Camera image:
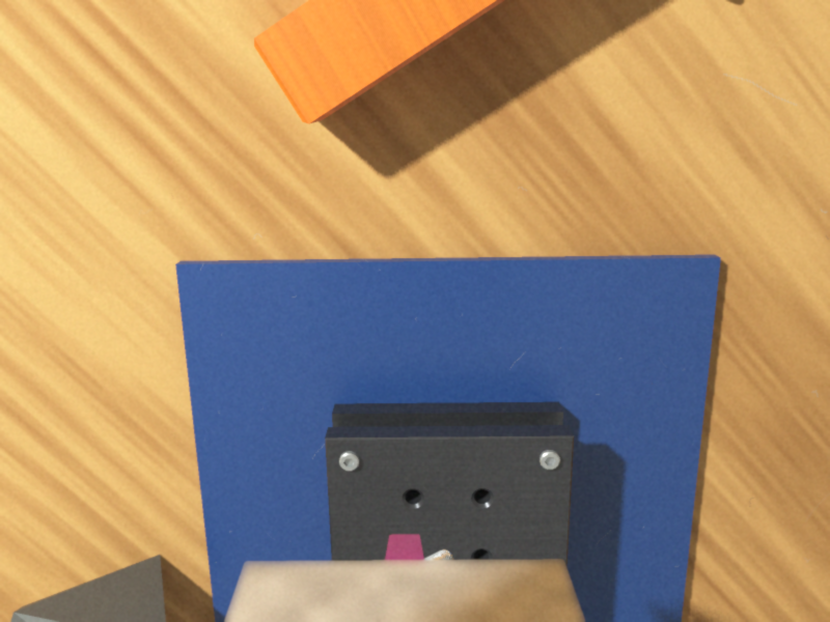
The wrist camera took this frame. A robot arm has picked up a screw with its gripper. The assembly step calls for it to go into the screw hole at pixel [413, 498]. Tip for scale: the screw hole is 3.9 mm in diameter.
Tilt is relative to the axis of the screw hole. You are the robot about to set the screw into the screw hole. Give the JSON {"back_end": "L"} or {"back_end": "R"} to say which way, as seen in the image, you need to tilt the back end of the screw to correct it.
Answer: {"back_end": "R"}

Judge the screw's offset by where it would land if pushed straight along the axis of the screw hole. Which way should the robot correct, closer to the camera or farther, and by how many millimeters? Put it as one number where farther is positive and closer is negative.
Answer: +14.3 mm

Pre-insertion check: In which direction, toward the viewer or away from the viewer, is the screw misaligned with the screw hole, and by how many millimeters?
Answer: Toward the viewer, 14.3 mm

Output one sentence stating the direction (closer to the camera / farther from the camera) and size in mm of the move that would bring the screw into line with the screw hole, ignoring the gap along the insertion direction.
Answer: Move it 14.3 mm farther from the camera.

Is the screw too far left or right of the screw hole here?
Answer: right
